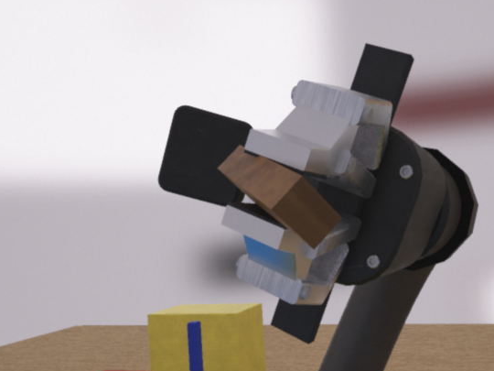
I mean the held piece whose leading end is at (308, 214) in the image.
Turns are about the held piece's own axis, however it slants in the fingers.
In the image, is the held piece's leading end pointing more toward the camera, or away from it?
toward
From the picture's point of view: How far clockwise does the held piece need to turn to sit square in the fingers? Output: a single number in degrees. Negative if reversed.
-27
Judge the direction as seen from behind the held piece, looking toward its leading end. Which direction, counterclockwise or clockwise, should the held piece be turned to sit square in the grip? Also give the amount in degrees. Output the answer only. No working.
clockwise, 27 degrees
